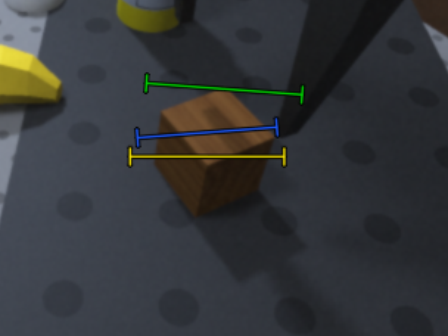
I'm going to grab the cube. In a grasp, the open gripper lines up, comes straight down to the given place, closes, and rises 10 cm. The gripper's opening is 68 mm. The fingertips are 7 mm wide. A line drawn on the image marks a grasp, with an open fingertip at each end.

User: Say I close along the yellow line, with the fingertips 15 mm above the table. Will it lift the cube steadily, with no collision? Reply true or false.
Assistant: true
